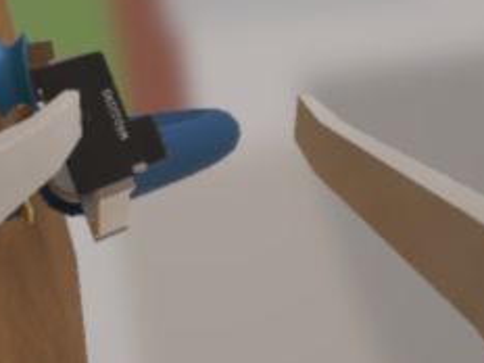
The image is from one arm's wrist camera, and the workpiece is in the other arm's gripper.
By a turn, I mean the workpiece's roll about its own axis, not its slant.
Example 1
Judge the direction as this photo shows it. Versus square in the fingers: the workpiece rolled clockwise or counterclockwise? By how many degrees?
0°
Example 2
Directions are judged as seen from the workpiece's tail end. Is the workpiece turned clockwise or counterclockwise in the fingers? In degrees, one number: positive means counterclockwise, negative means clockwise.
0
